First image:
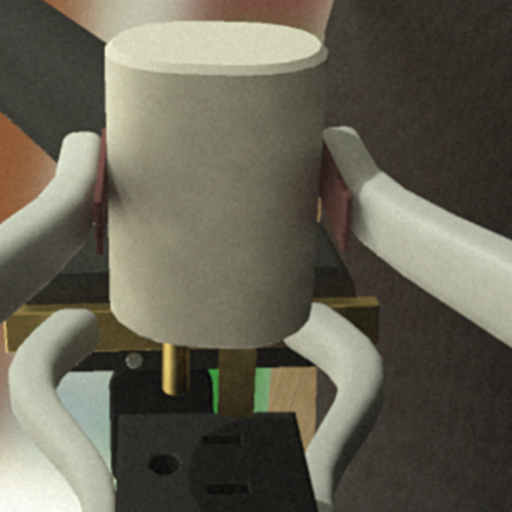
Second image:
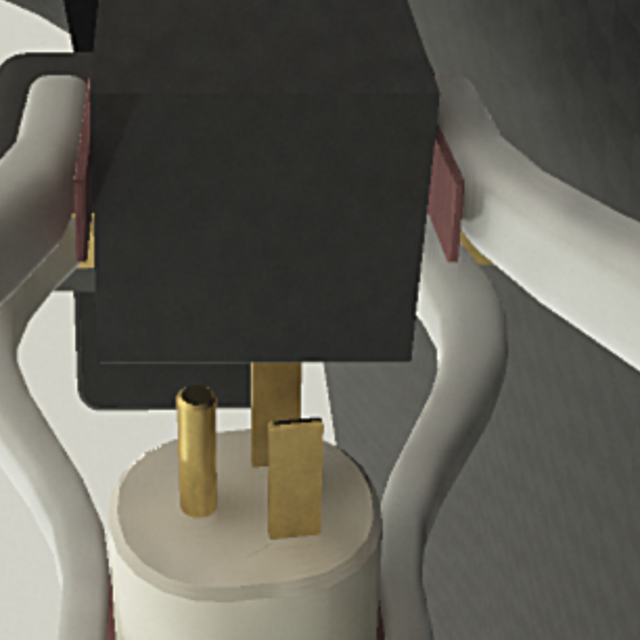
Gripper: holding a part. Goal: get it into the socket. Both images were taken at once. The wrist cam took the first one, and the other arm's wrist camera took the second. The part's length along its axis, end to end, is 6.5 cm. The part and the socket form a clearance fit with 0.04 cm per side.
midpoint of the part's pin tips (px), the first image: (208, 391)
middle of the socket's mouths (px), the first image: (196, 462)
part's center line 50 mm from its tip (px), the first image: (213, 132)
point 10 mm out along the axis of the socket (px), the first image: (195, 417)
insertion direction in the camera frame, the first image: [0.04, 0.93, 0.37]
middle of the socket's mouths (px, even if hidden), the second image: (224, 287)
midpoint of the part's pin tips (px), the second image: (244, 390)
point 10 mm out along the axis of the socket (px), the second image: (222, 353)
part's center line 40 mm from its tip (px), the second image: (244, 624)
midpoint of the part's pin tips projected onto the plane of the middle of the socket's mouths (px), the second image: (246, 313)
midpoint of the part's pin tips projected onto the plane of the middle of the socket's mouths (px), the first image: (208, 443)
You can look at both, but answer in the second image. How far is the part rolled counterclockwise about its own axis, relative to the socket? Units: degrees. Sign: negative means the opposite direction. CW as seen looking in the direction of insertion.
-7
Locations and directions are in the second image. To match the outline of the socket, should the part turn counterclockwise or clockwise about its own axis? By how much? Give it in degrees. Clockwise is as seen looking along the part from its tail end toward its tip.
counterclockwise, 7 deg
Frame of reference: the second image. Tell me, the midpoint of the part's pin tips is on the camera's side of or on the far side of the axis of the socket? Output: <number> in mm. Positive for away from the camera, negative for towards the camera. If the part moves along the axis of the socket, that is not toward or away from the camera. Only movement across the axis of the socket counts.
-4.7
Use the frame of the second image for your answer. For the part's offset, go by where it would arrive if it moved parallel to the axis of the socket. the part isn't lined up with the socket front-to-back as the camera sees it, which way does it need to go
back, away from the camera
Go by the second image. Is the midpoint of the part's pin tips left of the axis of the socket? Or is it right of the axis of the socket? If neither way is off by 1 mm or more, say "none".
right
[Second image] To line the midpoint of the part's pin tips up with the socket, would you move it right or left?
left
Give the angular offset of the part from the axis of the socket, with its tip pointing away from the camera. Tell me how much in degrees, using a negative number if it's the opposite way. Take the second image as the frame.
+1
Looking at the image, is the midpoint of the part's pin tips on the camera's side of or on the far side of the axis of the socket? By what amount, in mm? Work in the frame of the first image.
far side, 5.0 mm
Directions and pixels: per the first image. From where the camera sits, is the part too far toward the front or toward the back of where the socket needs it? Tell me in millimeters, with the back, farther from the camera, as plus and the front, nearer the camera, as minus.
+5.0 mm
